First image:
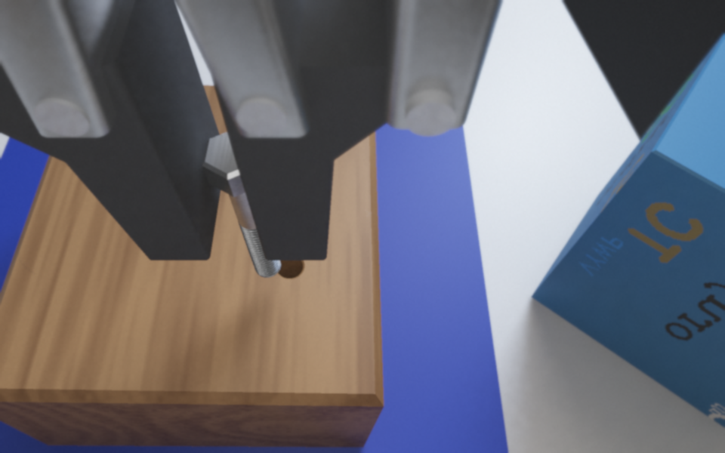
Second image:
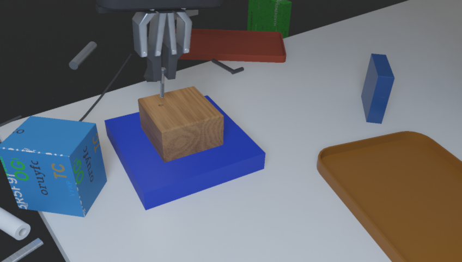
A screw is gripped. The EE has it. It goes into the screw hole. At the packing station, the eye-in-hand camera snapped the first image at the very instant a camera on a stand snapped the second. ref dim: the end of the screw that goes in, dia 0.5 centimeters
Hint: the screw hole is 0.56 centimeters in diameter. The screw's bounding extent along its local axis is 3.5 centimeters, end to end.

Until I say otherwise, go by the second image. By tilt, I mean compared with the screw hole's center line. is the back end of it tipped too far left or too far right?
right
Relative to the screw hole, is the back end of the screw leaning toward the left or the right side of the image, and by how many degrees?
Toward the right side, 5 degrees
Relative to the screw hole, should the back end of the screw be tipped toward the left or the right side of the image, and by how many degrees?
Toward the left side, 5 degrees
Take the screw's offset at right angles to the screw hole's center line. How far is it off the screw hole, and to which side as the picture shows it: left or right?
2 mm to the right
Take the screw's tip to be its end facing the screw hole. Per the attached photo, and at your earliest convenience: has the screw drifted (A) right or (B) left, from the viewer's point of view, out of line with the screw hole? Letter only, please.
A
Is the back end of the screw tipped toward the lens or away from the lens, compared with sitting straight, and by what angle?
Away from the lens, 2°
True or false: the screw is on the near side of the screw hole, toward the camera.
False
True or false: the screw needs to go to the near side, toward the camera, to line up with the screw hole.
True
